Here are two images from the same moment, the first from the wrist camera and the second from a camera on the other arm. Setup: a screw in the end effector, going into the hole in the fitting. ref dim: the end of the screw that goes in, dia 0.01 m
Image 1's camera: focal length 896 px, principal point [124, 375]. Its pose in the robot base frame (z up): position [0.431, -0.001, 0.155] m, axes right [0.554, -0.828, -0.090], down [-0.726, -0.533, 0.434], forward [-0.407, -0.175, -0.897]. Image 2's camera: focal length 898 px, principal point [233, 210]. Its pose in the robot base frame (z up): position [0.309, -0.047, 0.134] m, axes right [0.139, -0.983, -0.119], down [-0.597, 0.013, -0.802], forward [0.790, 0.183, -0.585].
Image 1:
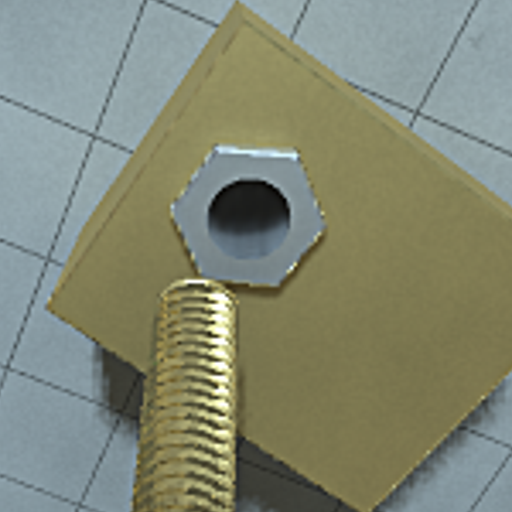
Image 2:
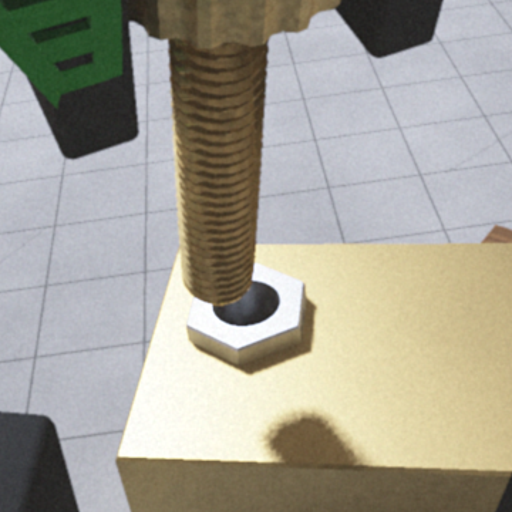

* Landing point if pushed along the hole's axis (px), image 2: [229, 345]
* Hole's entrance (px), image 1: [248, 220]

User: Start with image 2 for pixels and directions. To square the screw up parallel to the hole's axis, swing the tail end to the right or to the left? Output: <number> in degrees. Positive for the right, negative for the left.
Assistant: -5

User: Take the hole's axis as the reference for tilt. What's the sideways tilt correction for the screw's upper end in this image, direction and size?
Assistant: Left, 5°
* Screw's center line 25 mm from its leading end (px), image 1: [184, 476]
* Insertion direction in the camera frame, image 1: [0.09, -0.43, 0.90]
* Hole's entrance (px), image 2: [246, 302]
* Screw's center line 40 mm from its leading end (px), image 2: [218, 62]
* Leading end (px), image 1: [196, 308]

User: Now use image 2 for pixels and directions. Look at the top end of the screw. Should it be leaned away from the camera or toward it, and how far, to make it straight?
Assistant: Away from the camera, 19 degrees
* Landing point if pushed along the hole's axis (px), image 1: [198, 270]
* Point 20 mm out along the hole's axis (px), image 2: [229, 195]
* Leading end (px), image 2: [217, 275]

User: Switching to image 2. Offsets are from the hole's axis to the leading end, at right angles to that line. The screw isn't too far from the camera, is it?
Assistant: No, it isn't.
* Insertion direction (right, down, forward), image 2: [0.12, 0.80, 0.59]
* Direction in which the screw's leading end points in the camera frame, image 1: [0.10, -0.71, 0.70]
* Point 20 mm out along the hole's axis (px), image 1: [255, 272]

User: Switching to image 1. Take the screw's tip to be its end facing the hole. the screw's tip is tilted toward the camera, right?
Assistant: yes
